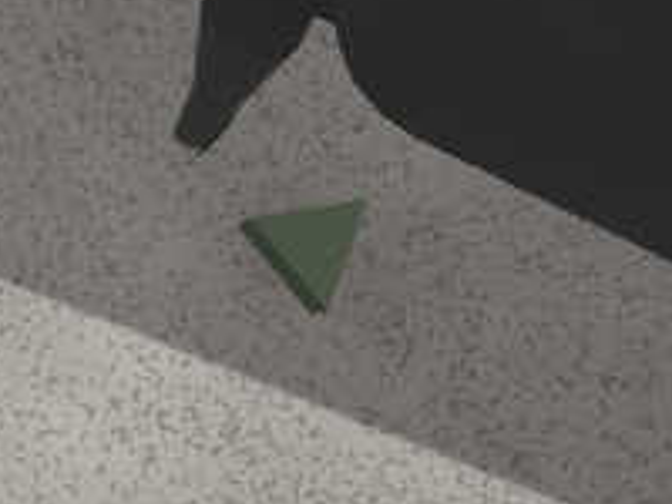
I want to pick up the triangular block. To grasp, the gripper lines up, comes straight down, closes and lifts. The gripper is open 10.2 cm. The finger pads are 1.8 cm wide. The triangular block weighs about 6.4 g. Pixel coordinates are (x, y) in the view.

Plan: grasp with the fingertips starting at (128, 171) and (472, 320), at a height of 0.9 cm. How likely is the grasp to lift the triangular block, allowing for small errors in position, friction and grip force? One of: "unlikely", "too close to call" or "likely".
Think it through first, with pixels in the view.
Way in: clear.
The fingers overlap it by 0.6 cm from their tips.
Width at the pads: 2.8 cm
Once gripped, the pads press on it head-on.
Weight: about 6.4 g
Center of mass: (307, 245), 0.3 cm horizontally from the middle of where it's gripped
The pads can hold that.
Answer: likely
